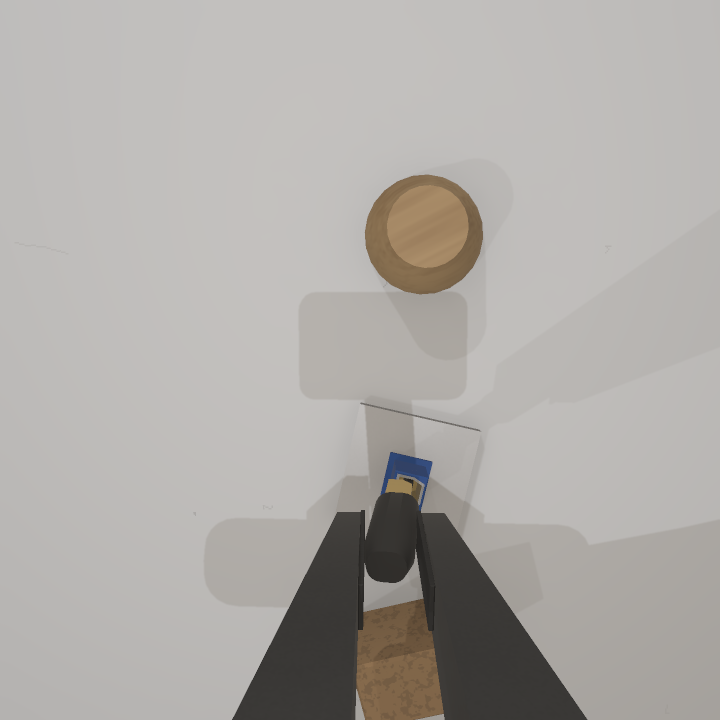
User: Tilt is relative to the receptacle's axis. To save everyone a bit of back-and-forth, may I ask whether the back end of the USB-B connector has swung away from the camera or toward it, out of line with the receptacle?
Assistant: Away

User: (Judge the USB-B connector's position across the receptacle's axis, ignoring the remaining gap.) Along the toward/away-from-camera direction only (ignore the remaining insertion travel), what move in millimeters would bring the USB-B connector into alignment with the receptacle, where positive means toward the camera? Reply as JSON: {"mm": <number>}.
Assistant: {"mm": -1.5}

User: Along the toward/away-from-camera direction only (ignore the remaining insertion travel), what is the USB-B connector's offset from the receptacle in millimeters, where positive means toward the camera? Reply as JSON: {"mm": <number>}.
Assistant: {"mm": 1.5}

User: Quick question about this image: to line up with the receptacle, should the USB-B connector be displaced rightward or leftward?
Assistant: It should be displaced rightward.

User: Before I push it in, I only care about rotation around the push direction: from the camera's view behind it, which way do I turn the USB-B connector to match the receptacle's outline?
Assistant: Clockwise

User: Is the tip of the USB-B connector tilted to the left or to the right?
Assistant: The tip is tilted to the right.
